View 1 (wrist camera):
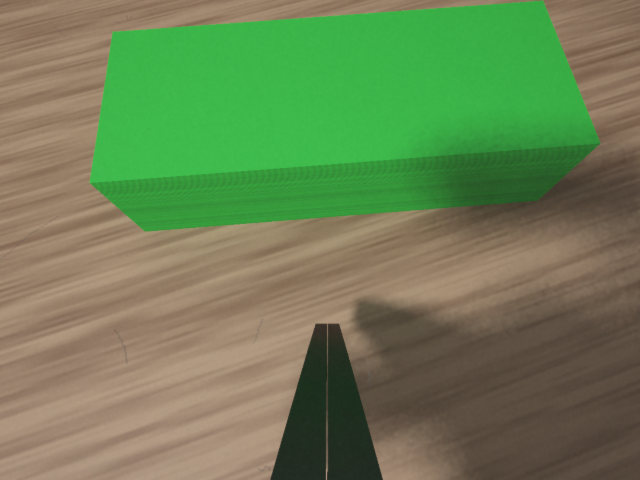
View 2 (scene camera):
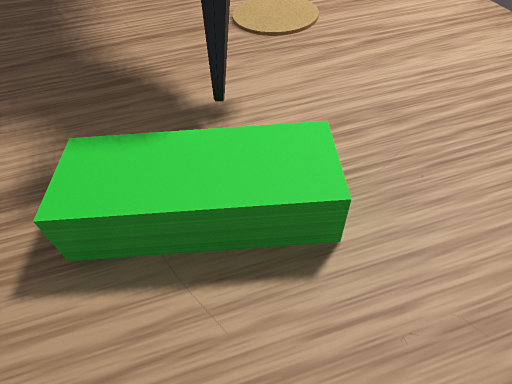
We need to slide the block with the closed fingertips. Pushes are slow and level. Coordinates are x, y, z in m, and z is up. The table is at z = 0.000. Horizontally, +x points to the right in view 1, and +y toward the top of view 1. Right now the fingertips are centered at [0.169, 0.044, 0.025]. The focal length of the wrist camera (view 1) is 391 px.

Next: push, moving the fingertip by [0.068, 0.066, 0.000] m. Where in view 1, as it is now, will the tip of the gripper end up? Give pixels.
[517, 142]

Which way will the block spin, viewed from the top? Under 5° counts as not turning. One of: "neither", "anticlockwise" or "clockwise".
anticlockwise

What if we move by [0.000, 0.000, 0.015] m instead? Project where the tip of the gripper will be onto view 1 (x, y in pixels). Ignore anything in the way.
[327, 323]

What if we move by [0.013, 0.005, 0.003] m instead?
[373, 311]
